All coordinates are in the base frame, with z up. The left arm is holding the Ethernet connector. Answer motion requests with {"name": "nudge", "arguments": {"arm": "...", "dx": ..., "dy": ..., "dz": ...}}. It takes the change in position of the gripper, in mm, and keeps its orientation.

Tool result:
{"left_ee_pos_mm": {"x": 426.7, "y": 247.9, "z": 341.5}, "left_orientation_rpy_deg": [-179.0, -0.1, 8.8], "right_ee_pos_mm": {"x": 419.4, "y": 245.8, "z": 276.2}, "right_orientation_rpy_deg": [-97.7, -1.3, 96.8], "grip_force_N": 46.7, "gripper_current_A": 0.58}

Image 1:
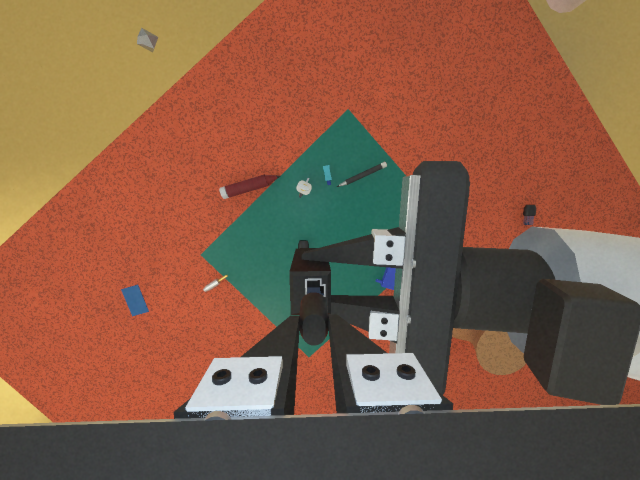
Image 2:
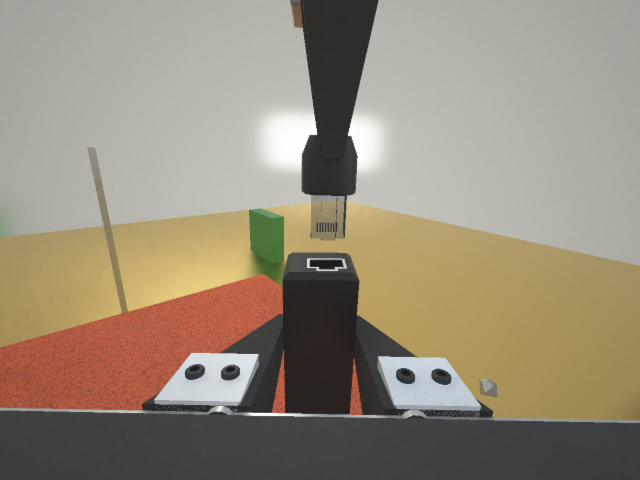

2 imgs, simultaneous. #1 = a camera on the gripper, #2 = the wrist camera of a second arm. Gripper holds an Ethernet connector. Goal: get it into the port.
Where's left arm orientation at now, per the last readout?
[-179.0, -0.1, 8.8]
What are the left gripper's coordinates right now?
{"x": 426.7, "y": 247.9, "z": 341.5}
